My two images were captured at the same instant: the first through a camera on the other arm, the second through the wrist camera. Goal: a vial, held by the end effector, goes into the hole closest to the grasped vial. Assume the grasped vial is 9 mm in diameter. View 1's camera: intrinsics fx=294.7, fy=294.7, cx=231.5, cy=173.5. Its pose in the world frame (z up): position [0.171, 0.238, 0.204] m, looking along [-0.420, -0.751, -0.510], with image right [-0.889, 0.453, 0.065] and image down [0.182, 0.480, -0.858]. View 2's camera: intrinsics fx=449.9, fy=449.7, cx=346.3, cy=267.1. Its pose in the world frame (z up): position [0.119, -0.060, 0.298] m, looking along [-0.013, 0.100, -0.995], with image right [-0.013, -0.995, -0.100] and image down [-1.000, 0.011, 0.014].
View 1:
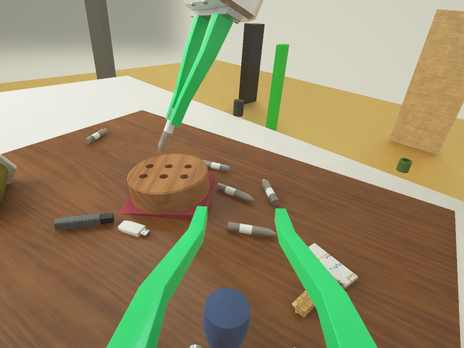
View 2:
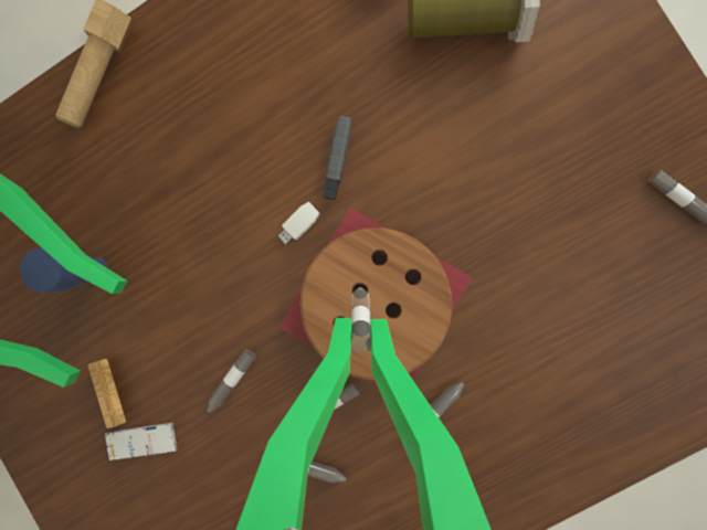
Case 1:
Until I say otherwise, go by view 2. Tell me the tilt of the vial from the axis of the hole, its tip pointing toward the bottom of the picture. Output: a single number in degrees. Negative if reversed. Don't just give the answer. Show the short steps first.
Tip at [360, 289]
30 mm back along its center line: [360, 319]
If it were straight, that would be at [358, 288]
The difference has a component of 31.3 px toward the bottom of the picture
At about 2.13 px/mm, that's 31.3 / 2.13 = 14.7 mm
Its back end leans asin(14.7 / 30) = 29° that way, so its tip points toward the top of the picture
=> -29
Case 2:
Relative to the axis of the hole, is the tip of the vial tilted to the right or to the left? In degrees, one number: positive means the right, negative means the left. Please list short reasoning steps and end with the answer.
Tip at [360, 289]
30 mm back along its center line: [360, 319]
If it were straight, that would be at [358, 288]
The difference has a component of 1.6 px to the right
At about 2.12 px/mm, that's 1.6 / 2.12 = 0.8 mm
Its back end leans asin(0.8 / 30) = 2° that way, so its tip points to the left
=> -2
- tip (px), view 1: [159, 153]
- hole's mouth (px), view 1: [163, 176]
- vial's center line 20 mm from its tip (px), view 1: [166, 136]
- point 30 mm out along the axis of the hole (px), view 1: [159, 151]
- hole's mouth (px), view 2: [359, 290]
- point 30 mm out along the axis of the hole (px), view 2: [358, 290]
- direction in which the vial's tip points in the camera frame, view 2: [0.02, -0.43, 0.90]
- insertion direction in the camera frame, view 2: [0.05, 0.07, 1.00]
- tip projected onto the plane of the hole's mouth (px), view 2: [361, 290]
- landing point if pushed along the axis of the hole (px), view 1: [163, 175]
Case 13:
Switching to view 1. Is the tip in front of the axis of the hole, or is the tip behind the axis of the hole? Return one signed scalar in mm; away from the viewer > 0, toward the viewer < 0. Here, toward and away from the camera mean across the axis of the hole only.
0.8
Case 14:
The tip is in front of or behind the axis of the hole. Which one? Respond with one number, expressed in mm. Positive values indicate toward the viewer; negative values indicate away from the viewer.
-0.8
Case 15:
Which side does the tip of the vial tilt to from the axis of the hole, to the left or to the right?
left
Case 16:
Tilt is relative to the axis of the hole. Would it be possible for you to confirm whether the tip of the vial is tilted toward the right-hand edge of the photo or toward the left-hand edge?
It is tilted toward the left-hand edge.
